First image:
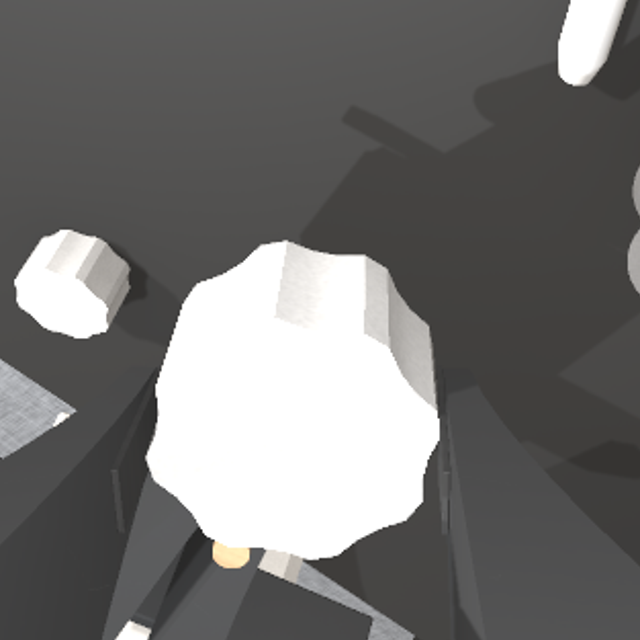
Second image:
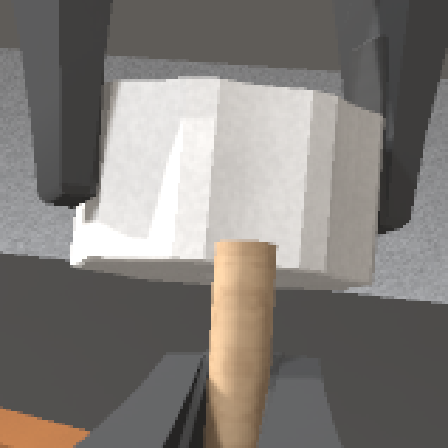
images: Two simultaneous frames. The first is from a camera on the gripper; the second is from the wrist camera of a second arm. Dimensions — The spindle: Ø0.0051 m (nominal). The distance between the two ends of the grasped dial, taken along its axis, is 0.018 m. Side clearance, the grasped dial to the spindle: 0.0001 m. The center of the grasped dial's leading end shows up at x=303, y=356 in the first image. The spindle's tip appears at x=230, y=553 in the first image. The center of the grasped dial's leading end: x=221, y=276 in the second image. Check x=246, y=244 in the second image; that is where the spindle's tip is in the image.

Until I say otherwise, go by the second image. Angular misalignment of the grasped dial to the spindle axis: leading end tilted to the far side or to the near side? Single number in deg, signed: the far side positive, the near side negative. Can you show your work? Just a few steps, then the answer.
Leading end at x=221, y=276
10 mm back along its center line: x=229, y=183
If it were straight, that would be at x=227, y=183
The difference has a component of 0.6 px to the near side
At about 1.61 px/mm, that's 0.6 / 1.61 = 0.4 mm
Its back end leans asin(0.4 / 10) = 2° that way, so its leading end points to the far side
Answer: 2
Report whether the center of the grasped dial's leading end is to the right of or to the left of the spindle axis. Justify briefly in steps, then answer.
Leading end at x=221, y=276, spindle at x=246, y=244
Gap along the axis ≈ 0.9 mm
Pushed straight on, it lands at x=221, y=284
Its miss has a component of 22.5 px left
Scale that way ≈ 10.63 px/mm
Offset = 22.5 / 10.63 = 2.1 mm
Answer: left
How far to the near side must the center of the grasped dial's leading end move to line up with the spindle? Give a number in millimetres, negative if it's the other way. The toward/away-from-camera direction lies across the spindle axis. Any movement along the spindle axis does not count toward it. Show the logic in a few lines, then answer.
The second image: leading end at x=221, y=276, spindle at x=246, y=244
The first image: leading end at x=303, y=356, spindle at x=230, y=553
Let g be the gap along the axis, d the offset away from the second image's camera, and s the offset to the right in the second image
s ≈ -2.1 mm
In the second image it looks -3.5 mm out along the axis: 0.99 g - 0.13 d = -3.5
In the first image it looks -24.3 mm out along the axis: 0.65 g - 0.75 d + 0.13 s = -24.3
Solving: g = 0.8 mm, d = 32.7 mm
Answer: 32.7
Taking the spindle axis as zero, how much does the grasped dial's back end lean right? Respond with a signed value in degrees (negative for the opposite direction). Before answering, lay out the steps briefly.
Leading end at x=221, y=276
10 mm back along its center line: x=229, y=183
If it were straight, that would be at x=227, y=183
The difference has a component of 2.9 px right
At about 9.39 px/mm, that's 2.9 / 9.39 = 0.3 mm
Its back end leans asin(0.3 / 10) = 2° that way, so its leading end points left
Answer: 2
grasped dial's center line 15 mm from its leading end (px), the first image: x=295, y=429
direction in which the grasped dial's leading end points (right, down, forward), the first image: [-0.02, -0.43, 0.90]
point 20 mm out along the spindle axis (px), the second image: x=258, y=15
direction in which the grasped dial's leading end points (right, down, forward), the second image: [-0.06, 0.98, -0.19]
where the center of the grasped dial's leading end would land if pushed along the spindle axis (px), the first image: x=303, y=352
